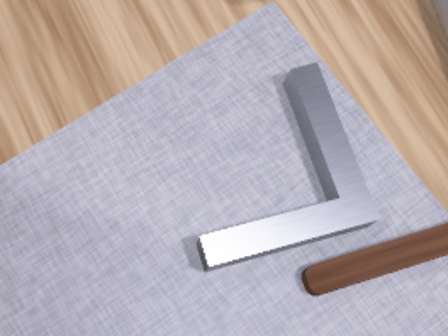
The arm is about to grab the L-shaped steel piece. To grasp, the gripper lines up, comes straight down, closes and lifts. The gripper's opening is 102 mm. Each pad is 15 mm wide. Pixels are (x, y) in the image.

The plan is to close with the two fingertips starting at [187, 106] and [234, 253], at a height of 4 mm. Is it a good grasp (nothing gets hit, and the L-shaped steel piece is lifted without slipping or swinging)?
No
